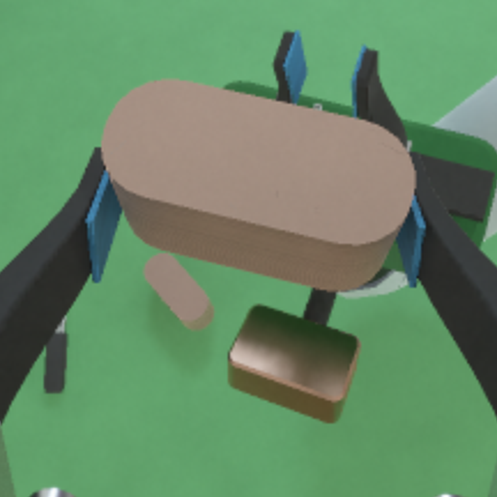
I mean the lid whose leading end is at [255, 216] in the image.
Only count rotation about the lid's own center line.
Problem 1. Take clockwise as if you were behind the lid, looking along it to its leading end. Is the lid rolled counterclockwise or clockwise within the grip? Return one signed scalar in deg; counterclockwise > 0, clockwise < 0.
-13
